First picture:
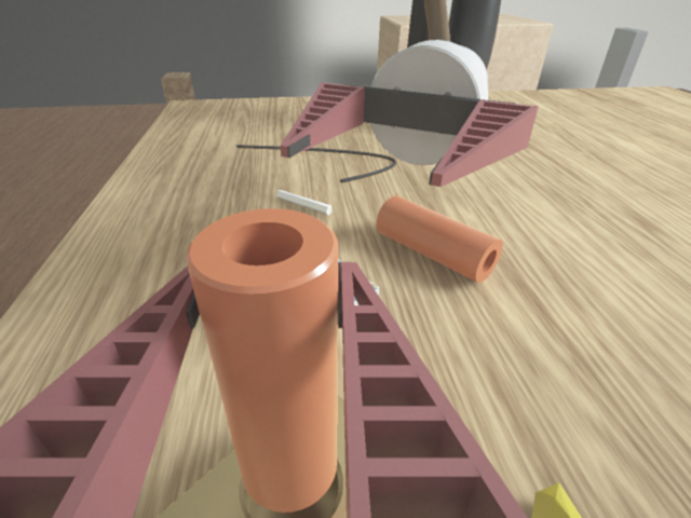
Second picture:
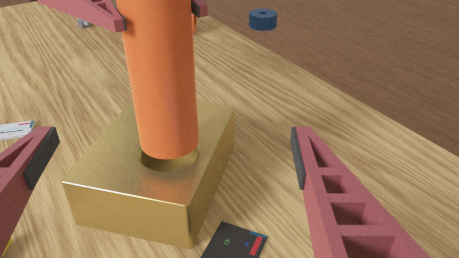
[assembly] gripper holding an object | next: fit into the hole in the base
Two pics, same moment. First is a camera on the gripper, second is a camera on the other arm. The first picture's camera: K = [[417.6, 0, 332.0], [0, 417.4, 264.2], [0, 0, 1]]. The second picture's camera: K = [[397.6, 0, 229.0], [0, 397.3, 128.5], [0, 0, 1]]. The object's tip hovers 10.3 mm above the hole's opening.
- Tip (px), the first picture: [289, 461]
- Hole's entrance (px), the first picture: [291, 482]
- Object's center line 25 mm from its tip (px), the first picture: [284, 424]
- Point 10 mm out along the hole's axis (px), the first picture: [290, 469]
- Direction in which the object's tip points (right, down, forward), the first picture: [0.00, 0.81, 0.59]
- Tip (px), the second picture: [170, 140]
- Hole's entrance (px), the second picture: [169, 150]
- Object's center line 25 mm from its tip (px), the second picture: [166, 108]
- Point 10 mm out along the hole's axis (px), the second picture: [167, 138]
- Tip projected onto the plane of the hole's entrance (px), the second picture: [171, 153]
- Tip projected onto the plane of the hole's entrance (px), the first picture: [290, 475]
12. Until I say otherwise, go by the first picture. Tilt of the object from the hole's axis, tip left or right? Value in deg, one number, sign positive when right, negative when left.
0.1
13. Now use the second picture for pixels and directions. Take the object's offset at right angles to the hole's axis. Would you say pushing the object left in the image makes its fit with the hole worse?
No
